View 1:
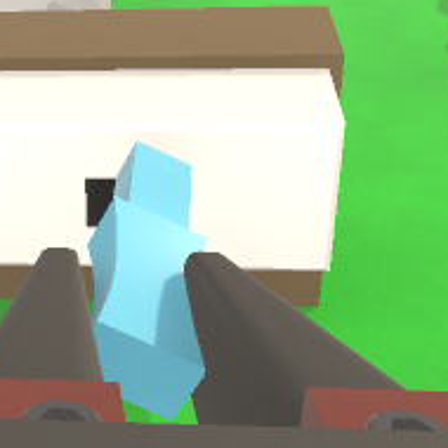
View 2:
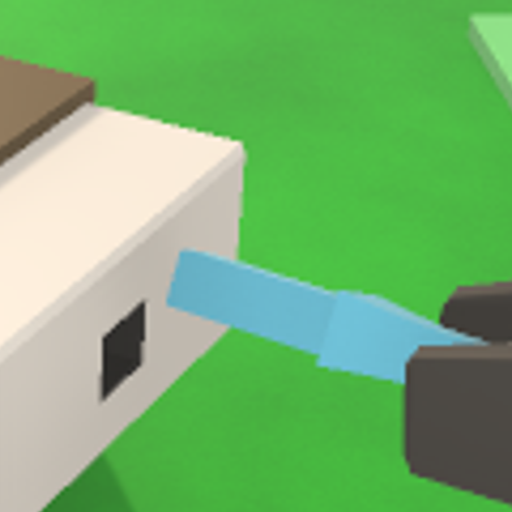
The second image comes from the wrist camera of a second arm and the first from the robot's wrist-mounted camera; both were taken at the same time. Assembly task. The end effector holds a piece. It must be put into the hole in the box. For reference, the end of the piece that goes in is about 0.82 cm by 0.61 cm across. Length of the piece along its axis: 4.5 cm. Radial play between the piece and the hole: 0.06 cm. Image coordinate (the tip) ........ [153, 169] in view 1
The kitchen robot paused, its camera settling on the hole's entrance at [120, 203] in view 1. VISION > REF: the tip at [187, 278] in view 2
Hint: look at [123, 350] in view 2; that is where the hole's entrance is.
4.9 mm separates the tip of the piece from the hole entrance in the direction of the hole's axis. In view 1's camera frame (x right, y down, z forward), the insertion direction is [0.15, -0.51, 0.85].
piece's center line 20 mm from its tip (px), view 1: [146, 246]
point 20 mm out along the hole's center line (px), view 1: [114, 275]
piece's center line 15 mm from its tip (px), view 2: [314, 319]
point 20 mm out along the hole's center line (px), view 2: [292, 399]
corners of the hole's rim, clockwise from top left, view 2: [104, 338], [144, 302], [141, 361], [101, 398]
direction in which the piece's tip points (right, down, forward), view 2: [-0.88, -0.35, 0.32]
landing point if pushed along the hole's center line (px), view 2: [146, 266]
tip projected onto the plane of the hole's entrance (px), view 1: [154, 154]
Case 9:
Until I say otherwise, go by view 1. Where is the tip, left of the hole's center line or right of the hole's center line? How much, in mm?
4.3 mm right
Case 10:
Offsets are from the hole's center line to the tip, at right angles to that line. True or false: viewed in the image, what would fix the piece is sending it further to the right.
False
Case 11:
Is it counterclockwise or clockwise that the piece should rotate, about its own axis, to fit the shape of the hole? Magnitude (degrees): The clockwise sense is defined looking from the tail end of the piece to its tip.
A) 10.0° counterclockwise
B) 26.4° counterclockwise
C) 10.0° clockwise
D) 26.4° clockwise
B
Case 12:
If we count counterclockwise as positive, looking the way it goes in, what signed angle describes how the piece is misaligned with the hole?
-26.4°
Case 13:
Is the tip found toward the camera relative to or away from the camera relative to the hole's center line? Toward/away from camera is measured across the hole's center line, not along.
toward
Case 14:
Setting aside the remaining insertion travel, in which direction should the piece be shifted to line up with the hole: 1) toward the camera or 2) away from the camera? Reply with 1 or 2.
2
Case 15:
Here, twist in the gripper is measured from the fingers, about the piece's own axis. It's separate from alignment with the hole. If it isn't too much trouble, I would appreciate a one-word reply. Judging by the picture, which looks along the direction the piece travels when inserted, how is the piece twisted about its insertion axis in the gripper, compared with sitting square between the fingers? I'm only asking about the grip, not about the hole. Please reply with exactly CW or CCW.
CW
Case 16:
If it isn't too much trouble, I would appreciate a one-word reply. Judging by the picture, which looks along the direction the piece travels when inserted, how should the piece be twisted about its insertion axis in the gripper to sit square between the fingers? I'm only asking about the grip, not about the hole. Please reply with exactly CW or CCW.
CCW
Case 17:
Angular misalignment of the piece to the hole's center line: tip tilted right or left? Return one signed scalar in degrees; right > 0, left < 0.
1.3
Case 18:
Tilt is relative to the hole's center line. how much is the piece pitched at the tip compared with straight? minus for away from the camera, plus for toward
+1.8°
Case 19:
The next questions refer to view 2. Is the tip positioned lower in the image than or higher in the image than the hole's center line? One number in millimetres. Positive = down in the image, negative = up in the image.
-9.2
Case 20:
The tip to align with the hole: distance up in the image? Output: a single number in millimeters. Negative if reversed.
-9.2
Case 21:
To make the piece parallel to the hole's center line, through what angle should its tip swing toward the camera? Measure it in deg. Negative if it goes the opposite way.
0.3
